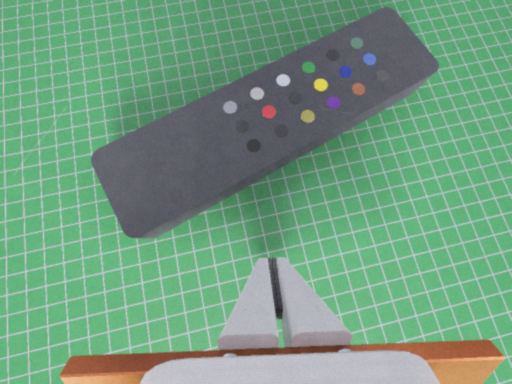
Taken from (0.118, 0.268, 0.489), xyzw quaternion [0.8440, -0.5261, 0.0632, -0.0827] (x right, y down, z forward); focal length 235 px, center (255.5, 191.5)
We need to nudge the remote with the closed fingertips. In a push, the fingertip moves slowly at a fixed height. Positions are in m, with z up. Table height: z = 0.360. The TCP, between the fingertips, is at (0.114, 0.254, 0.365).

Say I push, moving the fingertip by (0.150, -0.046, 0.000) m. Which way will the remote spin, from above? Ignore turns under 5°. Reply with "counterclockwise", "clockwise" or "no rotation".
no rotation

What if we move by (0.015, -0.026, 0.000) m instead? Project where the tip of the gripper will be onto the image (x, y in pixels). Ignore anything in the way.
(330, 257)

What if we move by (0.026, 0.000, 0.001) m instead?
(292, 216)

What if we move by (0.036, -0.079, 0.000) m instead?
(440, 266)
